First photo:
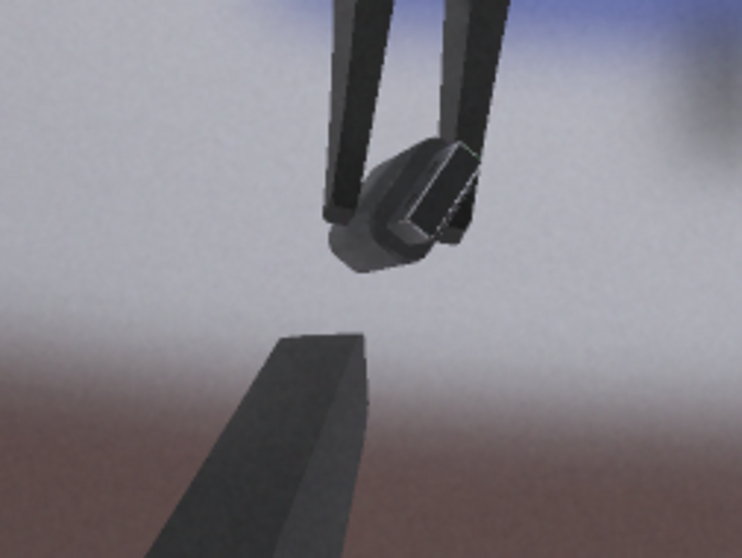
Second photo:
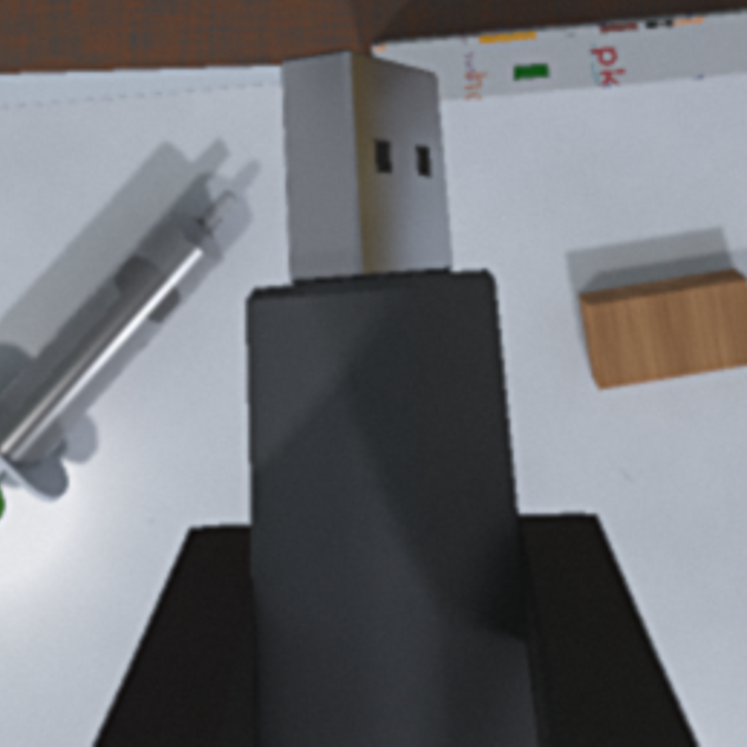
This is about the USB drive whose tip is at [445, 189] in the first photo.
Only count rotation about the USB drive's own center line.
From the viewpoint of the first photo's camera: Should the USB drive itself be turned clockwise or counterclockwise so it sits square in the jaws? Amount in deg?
26° counterclockwise
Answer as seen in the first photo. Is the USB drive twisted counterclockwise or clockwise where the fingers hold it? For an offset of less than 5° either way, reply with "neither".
clockwise
